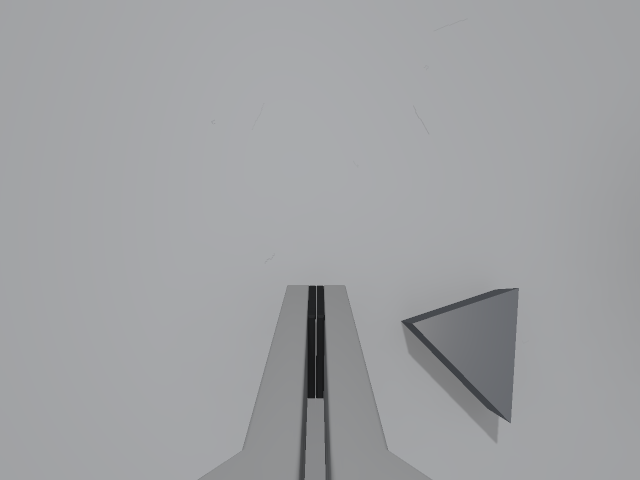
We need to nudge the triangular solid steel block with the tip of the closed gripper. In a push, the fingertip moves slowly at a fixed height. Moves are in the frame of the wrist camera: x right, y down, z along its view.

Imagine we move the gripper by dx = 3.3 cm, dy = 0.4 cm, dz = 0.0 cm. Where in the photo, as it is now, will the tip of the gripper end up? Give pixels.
(435, 338)

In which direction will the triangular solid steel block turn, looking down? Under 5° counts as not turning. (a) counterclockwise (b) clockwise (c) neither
b
